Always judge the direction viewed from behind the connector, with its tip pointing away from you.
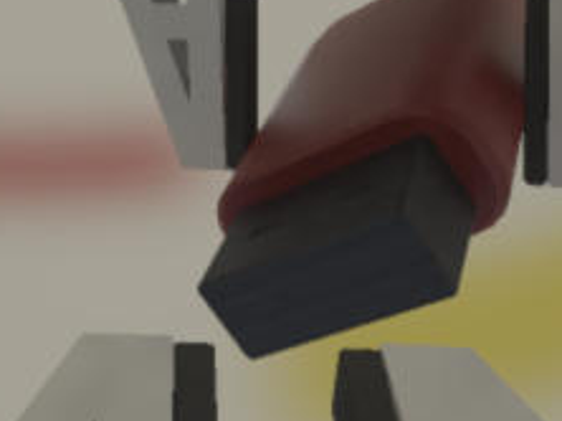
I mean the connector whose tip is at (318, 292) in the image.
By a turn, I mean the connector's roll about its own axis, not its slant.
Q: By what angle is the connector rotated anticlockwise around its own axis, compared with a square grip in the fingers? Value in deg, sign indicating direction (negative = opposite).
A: -28.1
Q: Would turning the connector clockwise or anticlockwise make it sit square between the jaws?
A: Anticlockwise
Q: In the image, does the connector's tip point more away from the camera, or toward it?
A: Toward
